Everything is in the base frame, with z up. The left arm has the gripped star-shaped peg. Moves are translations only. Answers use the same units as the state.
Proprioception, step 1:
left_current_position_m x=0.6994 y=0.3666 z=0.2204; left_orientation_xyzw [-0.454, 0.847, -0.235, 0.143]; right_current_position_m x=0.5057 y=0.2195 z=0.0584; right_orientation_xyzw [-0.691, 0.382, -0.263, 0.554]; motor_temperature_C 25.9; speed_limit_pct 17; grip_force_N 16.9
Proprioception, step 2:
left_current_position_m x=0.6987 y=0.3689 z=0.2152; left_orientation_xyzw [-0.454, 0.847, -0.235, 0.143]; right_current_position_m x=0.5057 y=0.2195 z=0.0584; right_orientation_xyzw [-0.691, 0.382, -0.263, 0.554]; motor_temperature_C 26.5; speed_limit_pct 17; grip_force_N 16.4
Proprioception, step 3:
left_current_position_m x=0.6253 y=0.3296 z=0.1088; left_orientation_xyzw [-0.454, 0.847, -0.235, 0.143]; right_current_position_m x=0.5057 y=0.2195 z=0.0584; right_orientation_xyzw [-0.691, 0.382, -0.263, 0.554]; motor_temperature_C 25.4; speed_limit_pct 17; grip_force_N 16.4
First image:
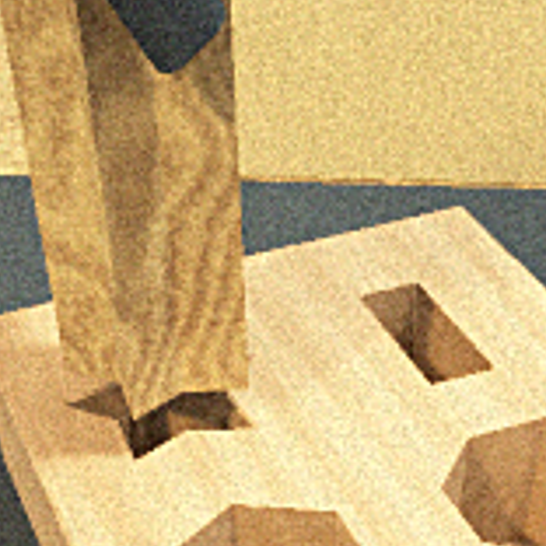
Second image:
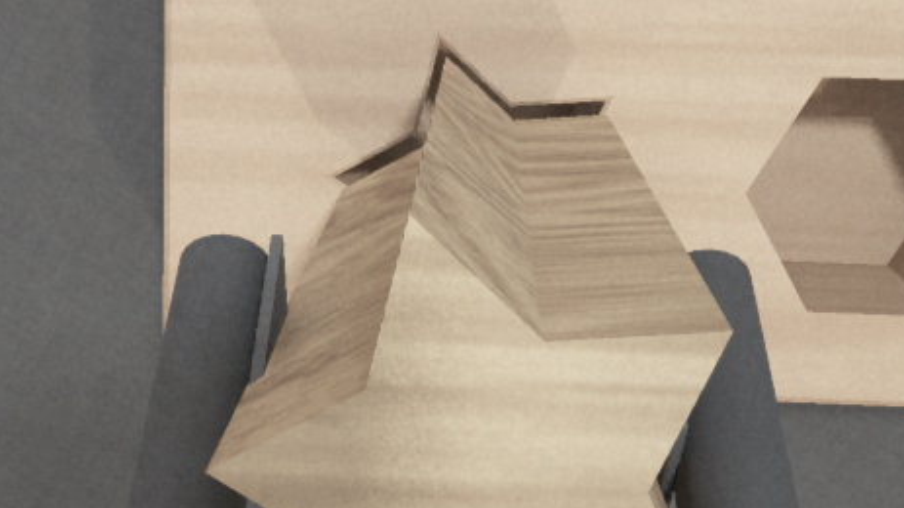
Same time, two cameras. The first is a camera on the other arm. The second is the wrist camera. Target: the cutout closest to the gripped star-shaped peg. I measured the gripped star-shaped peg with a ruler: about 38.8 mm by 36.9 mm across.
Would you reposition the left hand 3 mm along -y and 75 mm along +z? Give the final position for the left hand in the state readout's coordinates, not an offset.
x=0.6253 y=0.3266 z=0.1838
